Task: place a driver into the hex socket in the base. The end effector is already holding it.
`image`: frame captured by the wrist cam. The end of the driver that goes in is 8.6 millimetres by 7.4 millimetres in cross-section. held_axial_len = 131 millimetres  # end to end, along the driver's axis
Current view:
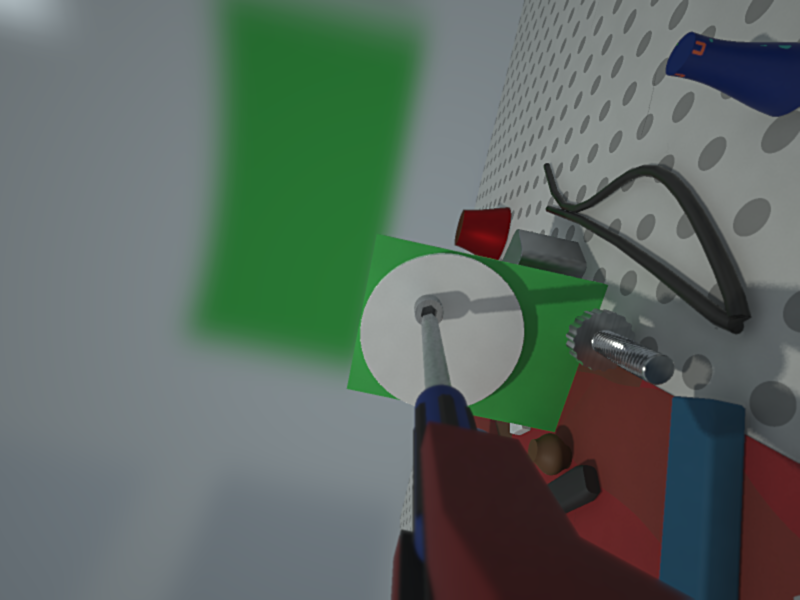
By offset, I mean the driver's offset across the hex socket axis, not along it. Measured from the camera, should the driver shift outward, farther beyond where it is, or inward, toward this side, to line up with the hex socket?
Inward
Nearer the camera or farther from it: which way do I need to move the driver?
Nearer the camera.
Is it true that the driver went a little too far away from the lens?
Yes
